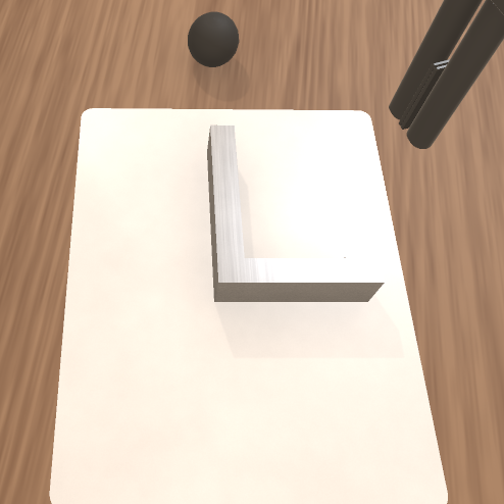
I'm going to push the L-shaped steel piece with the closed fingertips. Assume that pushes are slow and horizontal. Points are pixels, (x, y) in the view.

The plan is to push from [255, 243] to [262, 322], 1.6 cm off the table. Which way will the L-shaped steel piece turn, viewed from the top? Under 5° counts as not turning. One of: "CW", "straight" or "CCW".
straight
